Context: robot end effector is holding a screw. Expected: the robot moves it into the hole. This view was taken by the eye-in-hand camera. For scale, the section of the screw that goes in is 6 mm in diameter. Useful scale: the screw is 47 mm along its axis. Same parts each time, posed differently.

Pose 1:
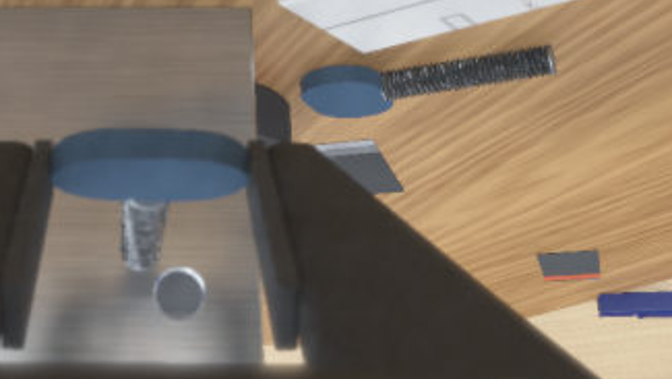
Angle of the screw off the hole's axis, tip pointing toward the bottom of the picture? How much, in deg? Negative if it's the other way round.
2.3
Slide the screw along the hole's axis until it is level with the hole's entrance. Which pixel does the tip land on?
(140, 264)
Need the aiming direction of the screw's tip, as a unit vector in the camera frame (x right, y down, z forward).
[-0.03, 0.44, 0.90]

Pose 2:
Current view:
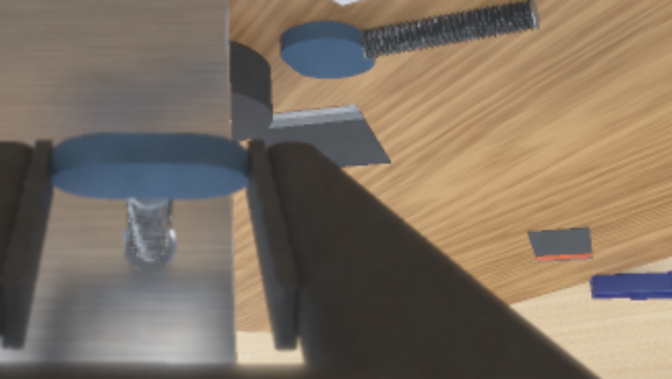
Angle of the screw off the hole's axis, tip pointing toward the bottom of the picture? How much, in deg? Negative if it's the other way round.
0.0
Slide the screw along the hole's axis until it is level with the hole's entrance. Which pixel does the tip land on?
(149, 244)
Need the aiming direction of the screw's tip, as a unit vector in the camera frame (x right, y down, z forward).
[0.00, 0.40, 0.91]

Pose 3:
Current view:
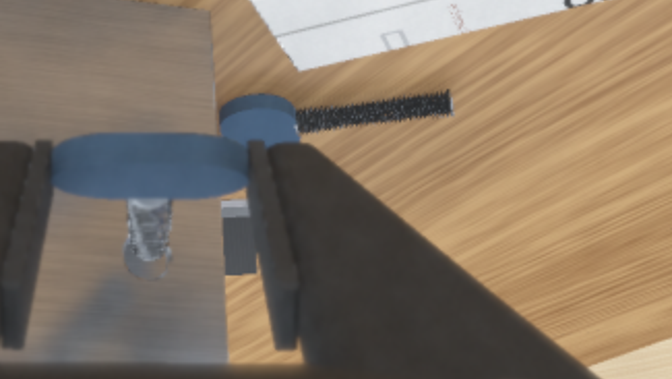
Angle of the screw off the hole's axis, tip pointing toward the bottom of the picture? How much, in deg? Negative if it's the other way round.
-10.4
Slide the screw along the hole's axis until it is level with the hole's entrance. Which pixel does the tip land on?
(133, 264)
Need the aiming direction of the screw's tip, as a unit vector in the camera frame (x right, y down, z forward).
[0.00, 0.40, 0.91]

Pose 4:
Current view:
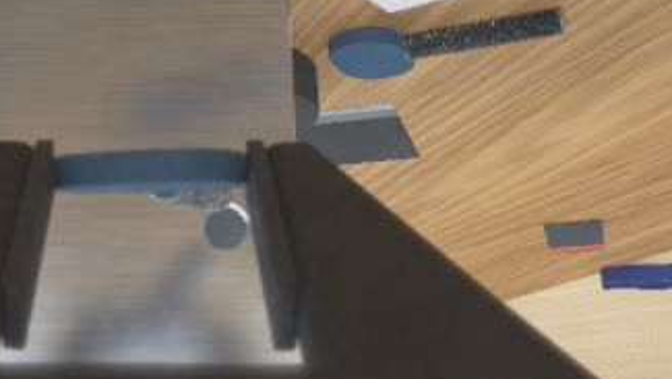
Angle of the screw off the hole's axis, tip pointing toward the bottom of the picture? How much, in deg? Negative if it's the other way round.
-10.7
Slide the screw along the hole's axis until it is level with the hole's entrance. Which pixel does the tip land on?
(206, 228)
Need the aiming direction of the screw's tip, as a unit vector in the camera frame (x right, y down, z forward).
[0.24, 0.21, 0.95]

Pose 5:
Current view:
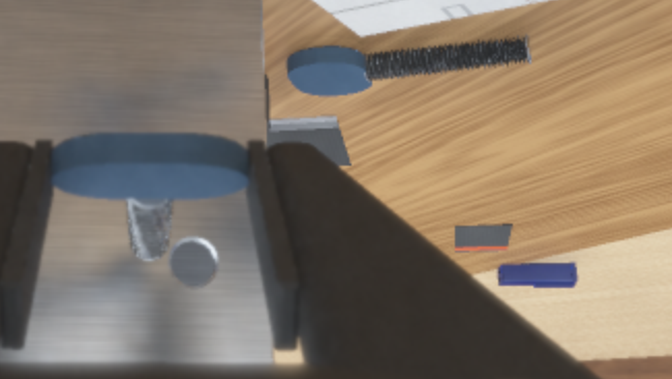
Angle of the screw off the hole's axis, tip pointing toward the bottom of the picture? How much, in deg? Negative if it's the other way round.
2.0
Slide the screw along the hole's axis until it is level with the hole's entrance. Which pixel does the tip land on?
(139, 256)
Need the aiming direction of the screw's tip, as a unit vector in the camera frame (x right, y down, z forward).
[0.00, 0.40, 0.91]

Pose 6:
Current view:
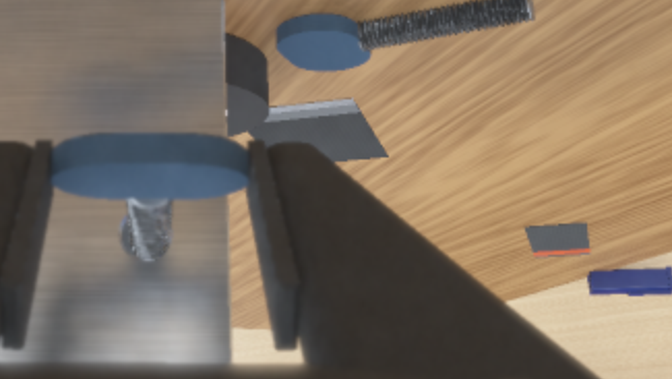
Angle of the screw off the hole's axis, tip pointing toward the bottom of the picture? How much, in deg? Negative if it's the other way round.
0.0
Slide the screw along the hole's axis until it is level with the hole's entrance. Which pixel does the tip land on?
(149, 244)
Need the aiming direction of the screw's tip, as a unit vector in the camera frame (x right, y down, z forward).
[0.00, 0.40, 0.91]

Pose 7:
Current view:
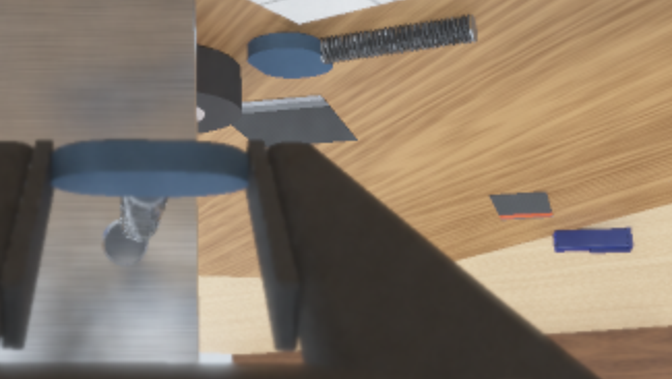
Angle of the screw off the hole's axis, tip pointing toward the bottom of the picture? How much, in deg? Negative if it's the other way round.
-1.1
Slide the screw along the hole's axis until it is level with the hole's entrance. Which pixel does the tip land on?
(140, 249)
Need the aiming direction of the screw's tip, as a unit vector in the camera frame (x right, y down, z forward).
[-0.04, 0.33, 0.94]

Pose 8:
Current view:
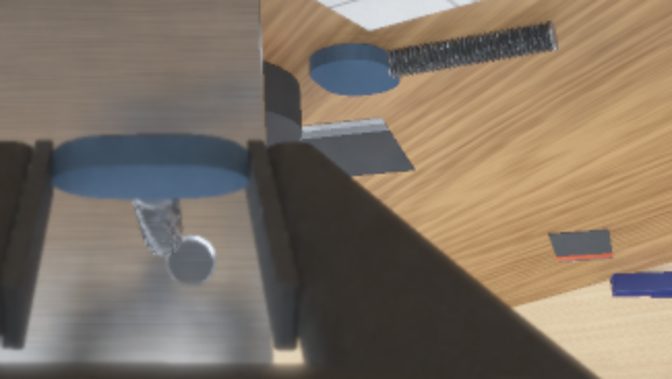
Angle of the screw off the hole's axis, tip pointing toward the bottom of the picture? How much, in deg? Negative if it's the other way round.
-0.7
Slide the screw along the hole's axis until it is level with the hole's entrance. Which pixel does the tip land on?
(163, 255)
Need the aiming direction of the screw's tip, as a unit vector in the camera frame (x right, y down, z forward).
[0.05, 0.39, 0.92]
